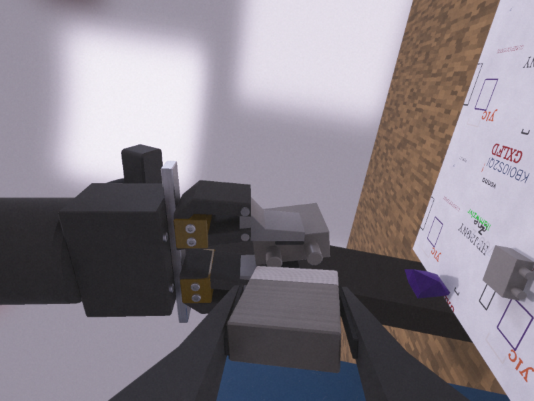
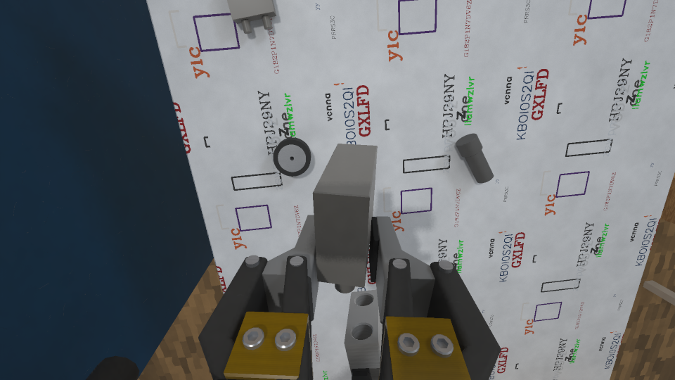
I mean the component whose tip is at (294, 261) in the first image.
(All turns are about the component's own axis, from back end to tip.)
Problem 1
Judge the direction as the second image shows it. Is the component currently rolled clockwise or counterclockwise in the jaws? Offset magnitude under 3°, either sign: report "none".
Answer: Clockwise
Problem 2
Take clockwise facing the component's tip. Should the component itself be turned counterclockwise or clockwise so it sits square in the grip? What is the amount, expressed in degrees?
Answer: Clockwise, 7°
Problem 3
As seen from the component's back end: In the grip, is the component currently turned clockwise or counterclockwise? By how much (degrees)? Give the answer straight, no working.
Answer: Clockwise, 7°
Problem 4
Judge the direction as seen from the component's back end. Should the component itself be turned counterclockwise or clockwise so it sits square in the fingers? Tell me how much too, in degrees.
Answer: Counterclockwise, 7°
